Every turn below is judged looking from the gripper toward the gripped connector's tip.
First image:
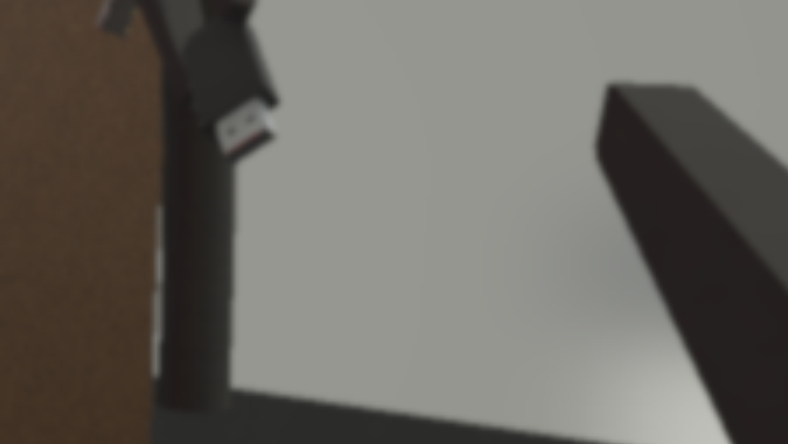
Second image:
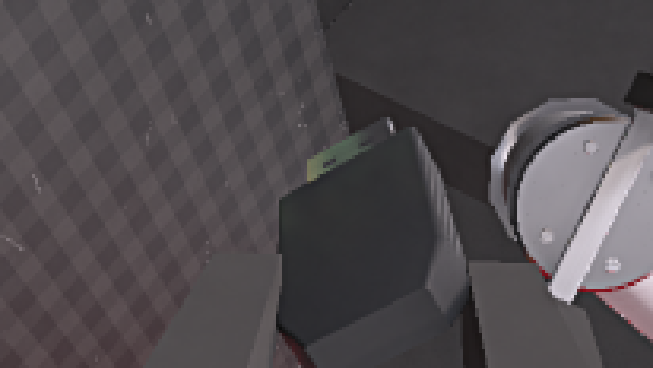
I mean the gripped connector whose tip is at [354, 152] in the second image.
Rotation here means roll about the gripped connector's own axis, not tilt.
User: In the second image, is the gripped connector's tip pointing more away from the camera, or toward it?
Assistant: Away
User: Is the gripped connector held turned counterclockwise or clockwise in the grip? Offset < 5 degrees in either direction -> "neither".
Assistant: Counterclockwise
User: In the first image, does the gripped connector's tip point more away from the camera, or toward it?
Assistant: Toward
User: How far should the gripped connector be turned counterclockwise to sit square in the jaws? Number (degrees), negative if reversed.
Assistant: -31
